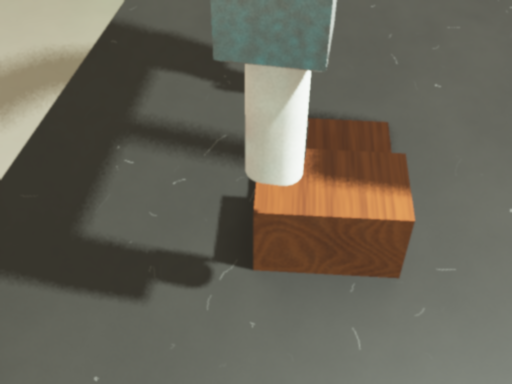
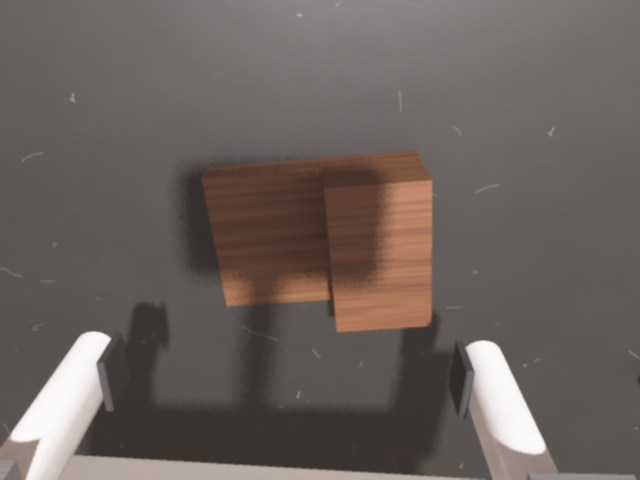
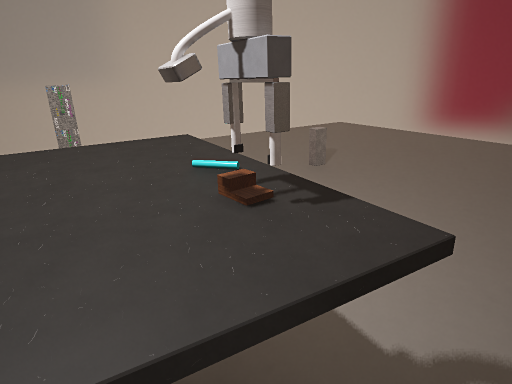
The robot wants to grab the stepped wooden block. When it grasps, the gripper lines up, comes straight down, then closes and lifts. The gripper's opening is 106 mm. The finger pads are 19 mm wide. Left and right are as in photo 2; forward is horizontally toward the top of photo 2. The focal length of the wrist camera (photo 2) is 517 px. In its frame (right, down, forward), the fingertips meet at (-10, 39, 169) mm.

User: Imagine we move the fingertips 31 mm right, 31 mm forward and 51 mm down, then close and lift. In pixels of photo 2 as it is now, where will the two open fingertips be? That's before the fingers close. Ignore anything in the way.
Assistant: (238, 208) and (511, 214)

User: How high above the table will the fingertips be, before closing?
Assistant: 17 mm

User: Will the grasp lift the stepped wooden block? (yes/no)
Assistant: yes

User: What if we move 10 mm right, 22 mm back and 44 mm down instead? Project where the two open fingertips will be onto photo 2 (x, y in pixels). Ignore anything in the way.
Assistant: (194, 330) and (446, 336)
